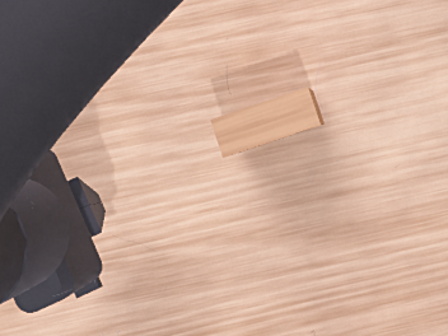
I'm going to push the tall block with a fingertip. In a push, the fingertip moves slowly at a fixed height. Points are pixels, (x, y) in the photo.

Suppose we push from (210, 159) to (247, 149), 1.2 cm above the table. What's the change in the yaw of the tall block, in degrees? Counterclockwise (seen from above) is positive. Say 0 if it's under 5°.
6
